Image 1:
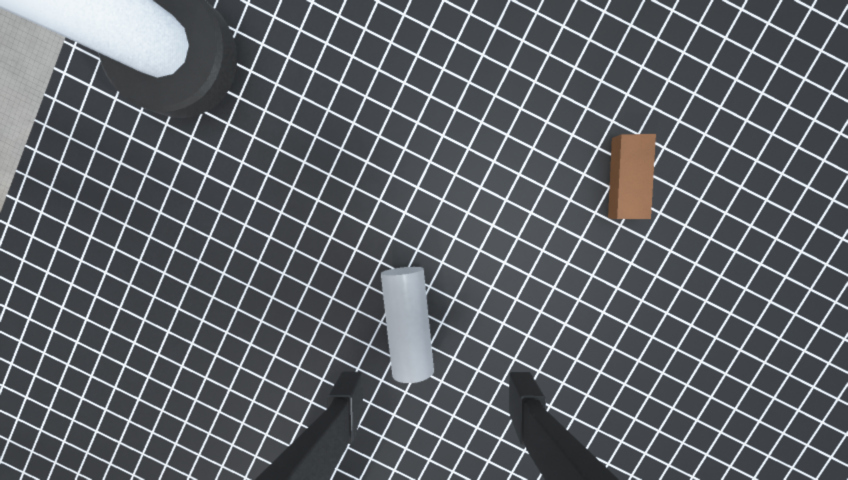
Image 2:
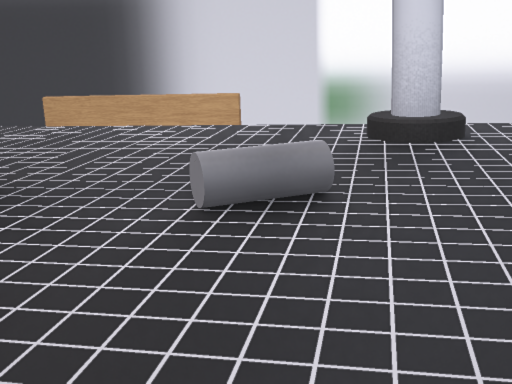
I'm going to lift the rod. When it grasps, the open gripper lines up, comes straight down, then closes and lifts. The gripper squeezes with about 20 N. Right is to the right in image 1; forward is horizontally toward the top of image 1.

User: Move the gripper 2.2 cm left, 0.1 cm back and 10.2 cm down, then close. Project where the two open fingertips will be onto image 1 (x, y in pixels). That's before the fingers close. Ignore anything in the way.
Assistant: [362, 320] and [449, 320]

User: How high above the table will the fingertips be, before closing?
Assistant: 1.1 cm

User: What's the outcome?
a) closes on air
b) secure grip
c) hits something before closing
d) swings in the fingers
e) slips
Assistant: b

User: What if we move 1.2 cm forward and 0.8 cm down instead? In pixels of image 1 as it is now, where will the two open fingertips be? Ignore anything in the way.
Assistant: [365, 360] and [505, 360]

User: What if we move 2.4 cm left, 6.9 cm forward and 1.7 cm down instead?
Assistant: [319, 237] and [454, 236]

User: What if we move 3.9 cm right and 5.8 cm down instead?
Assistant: [443, 343] and [551, 343]

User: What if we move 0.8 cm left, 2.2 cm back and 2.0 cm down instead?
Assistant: [356, 412] and [483, 413]

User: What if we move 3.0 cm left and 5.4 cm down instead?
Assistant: [332, 344] and [439, 344]

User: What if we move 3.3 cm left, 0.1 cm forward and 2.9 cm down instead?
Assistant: [312, 360] and [434, 360]

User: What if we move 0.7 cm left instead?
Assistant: [347, 392] and [492, 393]

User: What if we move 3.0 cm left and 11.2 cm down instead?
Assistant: [354, 315] and [438, 315]
